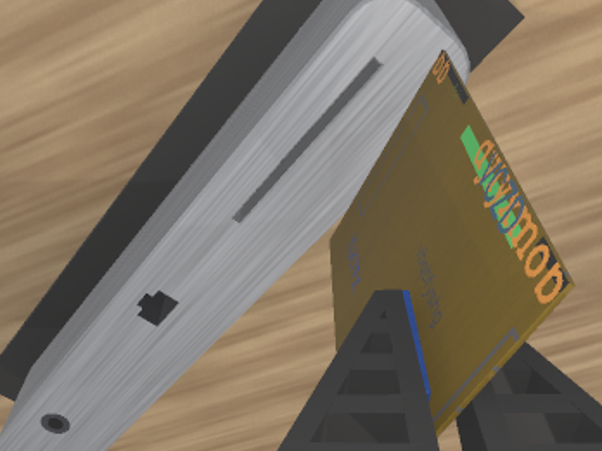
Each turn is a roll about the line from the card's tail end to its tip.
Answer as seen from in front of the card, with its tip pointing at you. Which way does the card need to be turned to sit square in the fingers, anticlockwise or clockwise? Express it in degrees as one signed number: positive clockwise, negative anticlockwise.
26.3
